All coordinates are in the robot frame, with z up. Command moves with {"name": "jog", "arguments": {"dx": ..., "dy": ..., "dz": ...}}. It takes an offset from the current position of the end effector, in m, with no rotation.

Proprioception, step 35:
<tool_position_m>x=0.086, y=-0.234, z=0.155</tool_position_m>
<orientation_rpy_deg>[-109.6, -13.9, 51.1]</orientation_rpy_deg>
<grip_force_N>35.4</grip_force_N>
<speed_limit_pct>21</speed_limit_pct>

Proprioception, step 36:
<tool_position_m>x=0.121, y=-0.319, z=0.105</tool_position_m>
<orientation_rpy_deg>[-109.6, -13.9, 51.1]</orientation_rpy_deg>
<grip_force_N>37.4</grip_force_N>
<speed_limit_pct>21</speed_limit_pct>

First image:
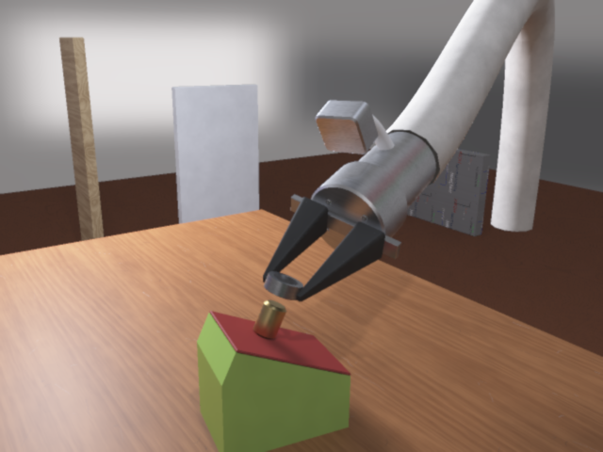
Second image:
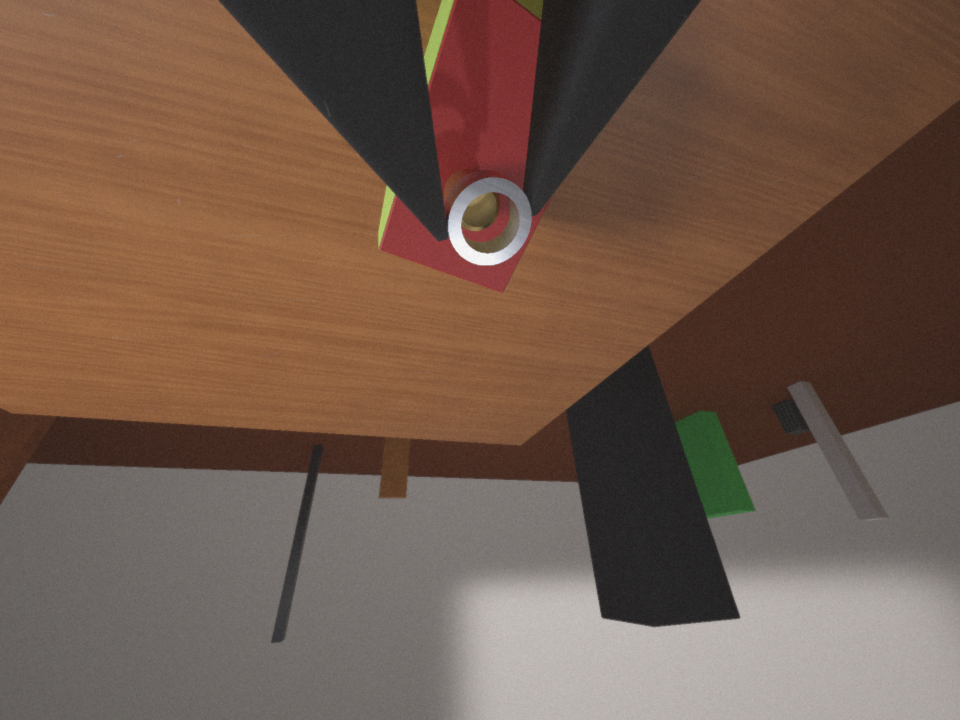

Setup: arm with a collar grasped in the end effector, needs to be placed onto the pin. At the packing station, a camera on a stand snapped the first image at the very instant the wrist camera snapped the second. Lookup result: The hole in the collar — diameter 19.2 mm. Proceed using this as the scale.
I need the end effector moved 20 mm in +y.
{"name": "jog", "arguments": {"dx": 0.000, "dy": 0.020, "dz": 0.000}}

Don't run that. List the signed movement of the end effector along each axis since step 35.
x=0.035, y=-0.085, z=-0.050
